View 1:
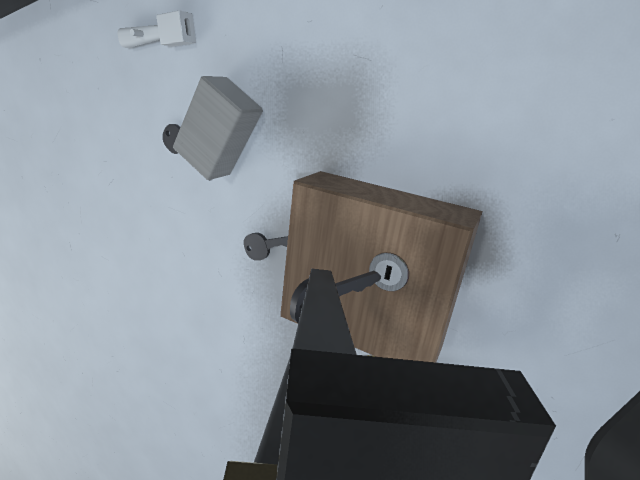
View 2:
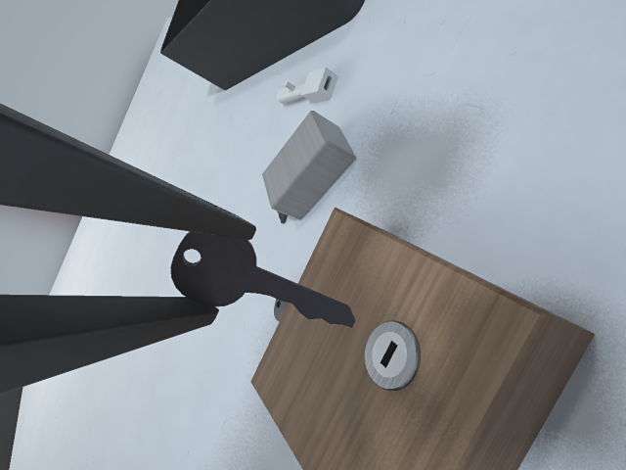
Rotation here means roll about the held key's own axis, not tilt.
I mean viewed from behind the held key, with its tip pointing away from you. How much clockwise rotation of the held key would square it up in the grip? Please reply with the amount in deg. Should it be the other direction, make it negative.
0

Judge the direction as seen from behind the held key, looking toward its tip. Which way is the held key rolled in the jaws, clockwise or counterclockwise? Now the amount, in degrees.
0 degrees

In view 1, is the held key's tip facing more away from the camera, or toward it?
Away
